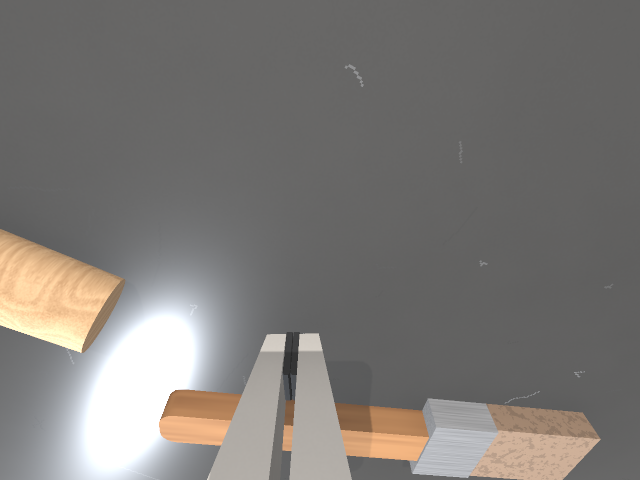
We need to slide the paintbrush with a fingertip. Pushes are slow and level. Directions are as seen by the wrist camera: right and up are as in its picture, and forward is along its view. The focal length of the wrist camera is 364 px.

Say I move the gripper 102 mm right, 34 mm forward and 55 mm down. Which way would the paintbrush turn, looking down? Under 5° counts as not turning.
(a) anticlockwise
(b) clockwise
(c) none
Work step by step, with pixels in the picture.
The push goes from (294, 344) to (531, 448).
In the picture, it goes mostly right.
The center of mass is at (407, 435). Projected to the push's height, it's at (408, 439).
The push's line passes above the center of mass.
Pushing right, above the center of mass, turns it clockwise.
Answer: b
